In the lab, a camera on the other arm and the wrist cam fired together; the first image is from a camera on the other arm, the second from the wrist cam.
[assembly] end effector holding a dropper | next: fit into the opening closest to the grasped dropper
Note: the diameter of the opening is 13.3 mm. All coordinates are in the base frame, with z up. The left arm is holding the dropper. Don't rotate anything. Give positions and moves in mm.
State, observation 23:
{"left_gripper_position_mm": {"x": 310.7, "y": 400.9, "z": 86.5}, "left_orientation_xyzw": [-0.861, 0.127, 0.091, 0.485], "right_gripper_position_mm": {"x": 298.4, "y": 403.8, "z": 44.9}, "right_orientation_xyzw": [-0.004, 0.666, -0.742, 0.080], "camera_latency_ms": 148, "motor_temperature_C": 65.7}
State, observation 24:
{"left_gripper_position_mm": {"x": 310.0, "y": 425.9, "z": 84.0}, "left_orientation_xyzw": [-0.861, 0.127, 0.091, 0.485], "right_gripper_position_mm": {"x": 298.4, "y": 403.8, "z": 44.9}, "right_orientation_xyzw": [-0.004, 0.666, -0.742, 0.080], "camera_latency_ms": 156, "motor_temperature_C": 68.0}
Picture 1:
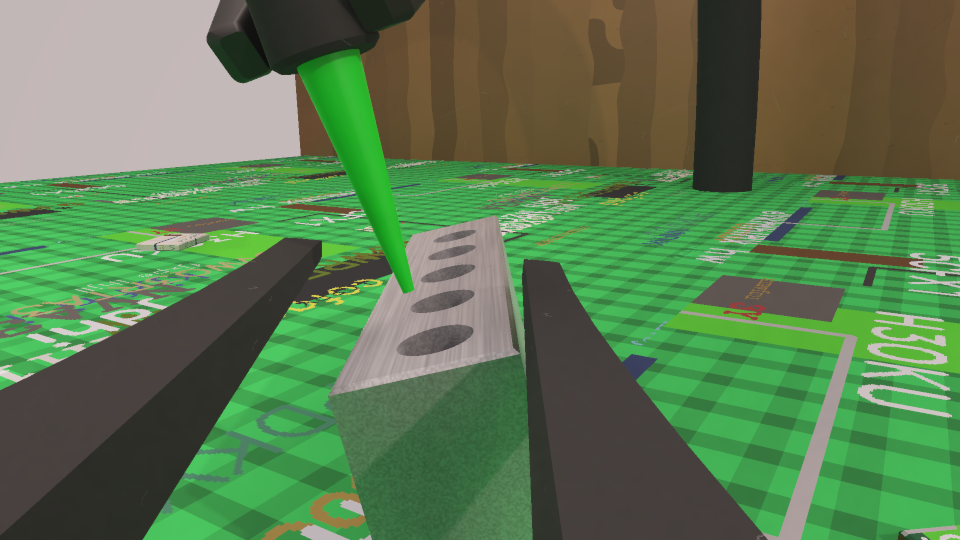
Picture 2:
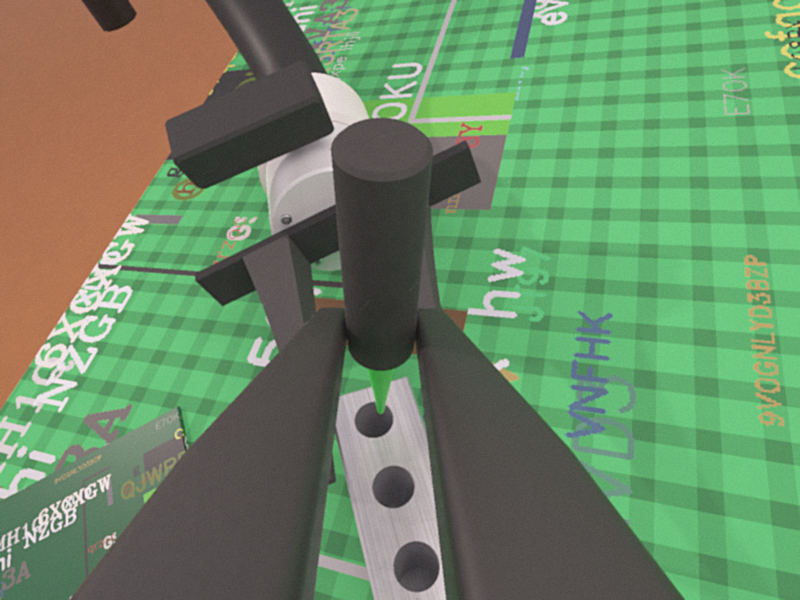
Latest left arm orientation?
[-0.861, 0.127, 0.091, 0.485]
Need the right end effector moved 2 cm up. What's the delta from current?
{"x": 0.0, "y": 0.0, "z": 20.0}
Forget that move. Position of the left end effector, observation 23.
{"x": 310.7, "y": 400.9, "z": 86.5}
